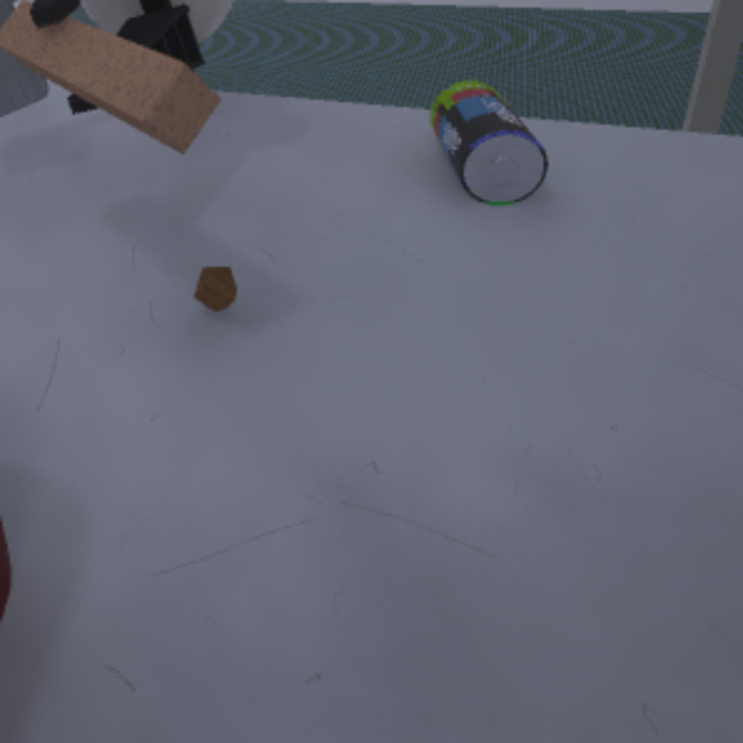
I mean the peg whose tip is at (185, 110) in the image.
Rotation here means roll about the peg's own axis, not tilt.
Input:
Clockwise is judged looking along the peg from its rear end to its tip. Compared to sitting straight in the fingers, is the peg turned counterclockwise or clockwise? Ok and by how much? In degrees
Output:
Clockwise, 30°
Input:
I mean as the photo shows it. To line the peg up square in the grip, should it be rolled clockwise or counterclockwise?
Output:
Clockwise
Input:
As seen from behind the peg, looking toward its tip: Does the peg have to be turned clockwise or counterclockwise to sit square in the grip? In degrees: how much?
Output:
Counterclockwise, 30°
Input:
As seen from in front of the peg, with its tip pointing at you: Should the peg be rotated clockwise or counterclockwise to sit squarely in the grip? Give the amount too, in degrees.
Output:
Clockwise, 30°
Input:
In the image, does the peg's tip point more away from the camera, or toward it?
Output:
Toward
